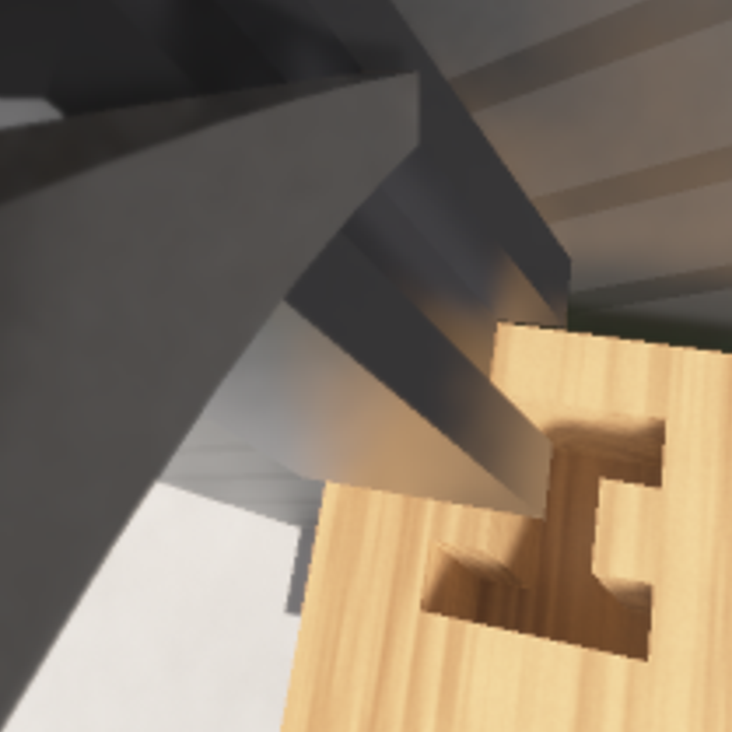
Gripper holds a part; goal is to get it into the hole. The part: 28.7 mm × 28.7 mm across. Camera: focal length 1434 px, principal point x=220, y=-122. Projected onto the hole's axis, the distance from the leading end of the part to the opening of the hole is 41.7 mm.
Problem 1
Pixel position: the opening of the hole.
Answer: x=543, y=514
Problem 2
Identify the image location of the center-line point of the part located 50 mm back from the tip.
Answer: x=270, y=211
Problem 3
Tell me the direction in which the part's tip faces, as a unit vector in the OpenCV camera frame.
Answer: [0.42, 0.54, 0.73]
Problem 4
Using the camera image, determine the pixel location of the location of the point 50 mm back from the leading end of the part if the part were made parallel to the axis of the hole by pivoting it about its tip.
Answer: x=307, y=215
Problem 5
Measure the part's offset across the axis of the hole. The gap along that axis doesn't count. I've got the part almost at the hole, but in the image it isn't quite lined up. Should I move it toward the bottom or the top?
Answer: bottom
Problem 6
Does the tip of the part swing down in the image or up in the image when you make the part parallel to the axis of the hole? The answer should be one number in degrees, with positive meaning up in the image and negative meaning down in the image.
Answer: 1
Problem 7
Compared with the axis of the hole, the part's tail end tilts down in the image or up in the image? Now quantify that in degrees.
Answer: Up, 1°
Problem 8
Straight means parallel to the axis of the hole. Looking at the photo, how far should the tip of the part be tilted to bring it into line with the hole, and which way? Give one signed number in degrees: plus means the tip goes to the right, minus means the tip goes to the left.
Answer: -4°
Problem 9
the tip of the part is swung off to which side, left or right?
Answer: right
